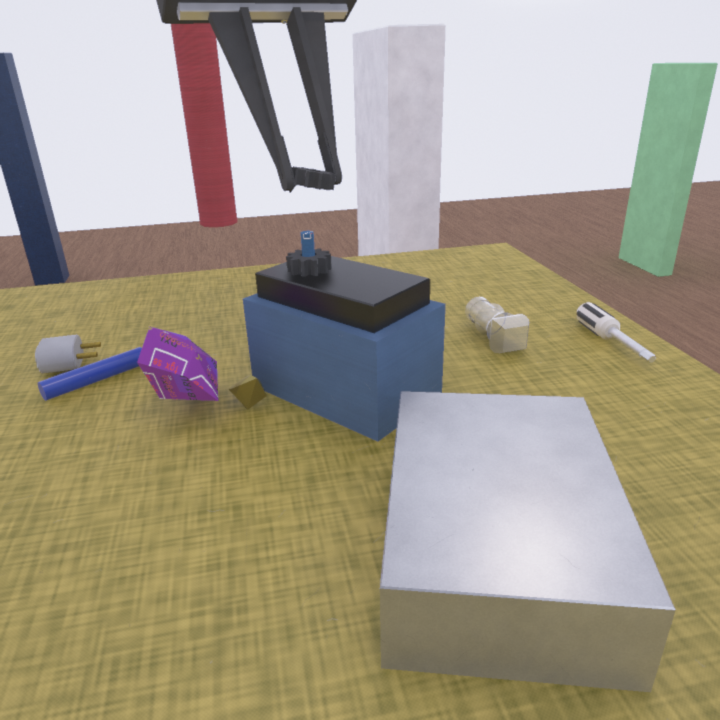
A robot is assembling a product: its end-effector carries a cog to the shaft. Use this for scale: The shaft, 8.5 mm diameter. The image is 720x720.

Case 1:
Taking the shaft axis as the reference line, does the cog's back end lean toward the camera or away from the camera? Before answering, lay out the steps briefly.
If it were straight, the cog would be seen about 80° from end-on
It's seen about 84° from end-on
Its back end leans 84 - 80 = 4° away from the camera, so its bottom points toward the camera
Answer: Away
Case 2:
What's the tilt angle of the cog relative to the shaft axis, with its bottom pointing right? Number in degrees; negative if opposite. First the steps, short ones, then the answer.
Bottom at (311, 186)
10 mm back along its center line: (314, 170)
If it were straight, that would be at (310, 170)
The difference has a component of 3.1 px right
At about 1.52 px/mm, that's 3.1 / 1.52 = 2.0 mm
Its back end leans asin(2.0 / 10) = 12° that way, so its bottom points left
Answer: -12
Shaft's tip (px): (307, 232)
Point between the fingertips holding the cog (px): (313, 186)
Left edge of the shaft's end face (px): (300, 232)
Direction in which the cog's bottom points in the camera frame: [-0.17, 0.92, 0.36]
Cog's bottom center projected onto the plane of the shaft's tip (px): (314, 222)
